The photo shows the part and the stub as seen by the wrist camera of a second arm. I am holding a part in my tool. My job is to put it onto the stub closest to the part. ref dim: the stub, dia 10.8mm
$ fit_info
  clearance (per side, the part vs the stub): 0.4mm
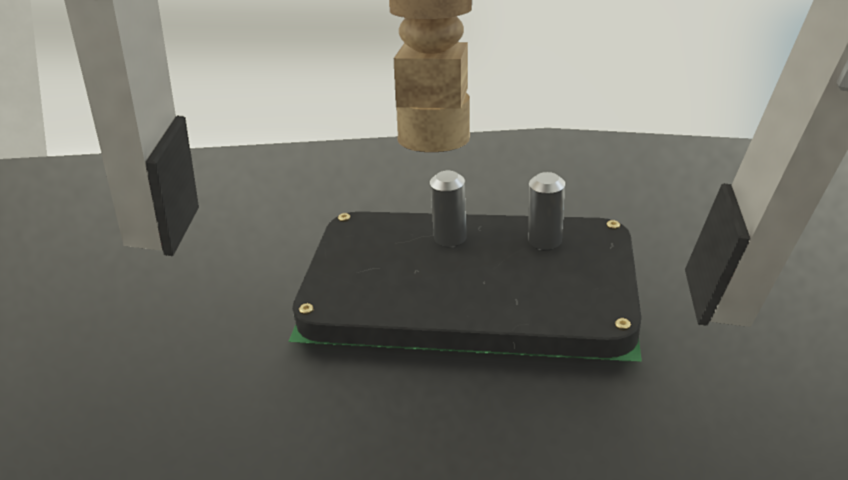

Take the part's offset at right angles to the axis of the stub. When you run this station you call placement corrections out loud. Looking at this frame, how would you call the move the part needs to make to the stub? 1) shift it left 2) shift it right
2
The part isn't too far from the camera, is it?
Yes, it is.
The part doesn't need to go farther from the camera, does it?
No, it doesn't.
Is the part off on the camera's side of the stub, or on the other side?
the other side
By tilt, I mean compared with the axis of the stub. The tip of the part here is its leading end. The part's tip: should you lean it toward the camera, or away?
away
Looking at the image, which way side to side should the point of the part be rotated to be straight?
Right
